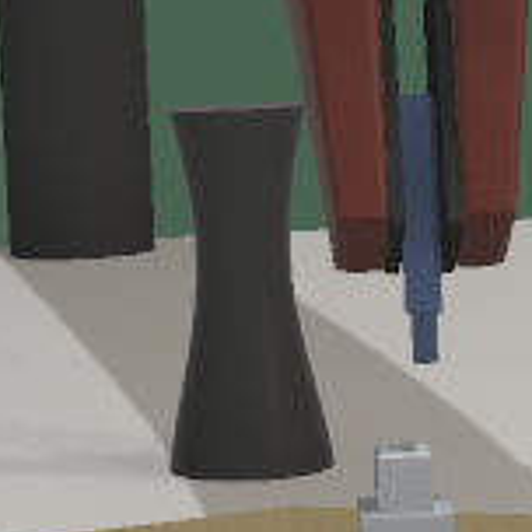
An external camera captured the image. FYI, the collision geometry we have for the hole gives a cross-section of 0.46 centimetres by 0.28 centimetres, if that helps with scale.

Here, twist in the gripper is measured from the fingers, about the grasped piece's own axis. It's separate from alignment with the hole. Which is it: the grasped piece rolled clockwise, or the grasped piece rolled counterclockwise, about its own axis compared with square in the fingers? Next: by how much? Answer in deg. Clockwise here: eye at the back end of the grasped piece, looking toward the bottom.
Can't tell exactly from this view: somewhere between 31° clockwise and 11° counterclockwise. I'd look again from closer, or from another side.
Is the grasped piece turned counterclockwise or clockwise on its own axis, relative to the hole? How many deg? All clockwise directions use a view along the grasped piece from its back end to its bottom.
Can't tell exactly from this view: probably between 27° clockwise and 15° counterclockwise. A closer look or another angle would help.
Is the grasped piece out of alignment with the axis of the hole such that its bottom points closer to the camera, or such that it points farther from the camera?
Closer
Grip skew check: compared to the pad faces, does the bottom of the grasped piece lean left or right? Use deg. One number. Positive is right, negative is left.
-1
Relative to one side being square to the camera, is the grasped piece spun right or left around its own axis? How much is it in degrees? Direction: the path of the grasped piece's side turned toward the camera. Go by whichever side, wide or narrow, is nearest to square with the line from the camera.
Hard to tell from this view: probably between 41° left and 1° right. I'd look again from closer, or from another side.
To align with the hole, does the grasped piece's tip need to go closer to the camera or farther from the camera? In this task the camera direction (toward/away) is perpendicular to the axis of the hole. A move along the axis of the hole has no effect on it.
Closer
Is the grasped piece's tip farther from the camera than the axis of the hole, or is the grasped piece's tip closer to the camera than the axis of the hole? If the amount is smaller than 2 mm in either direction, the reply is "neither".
Farther
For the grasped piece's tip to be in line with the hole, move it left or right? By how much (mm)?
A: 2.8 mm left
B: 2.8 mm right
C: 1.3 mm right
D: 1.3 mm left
A
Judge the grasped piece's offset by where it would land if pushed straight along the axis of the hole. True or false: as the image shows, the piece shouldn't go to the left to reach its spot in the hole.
False
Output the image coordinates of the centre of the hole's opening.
(402, 447)
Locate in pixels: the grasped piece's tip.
(425, 362)
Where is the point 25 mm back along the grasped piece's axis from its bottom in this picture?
(417, 131)
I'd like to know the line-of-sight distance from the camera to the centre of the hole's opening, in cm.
27.6 cm
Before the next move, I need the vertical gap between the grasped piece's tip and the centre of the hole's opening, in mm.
8.4 mm
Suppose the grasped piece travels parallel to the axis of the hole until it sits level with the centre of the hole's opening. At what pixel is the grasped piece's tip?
(428, 439)
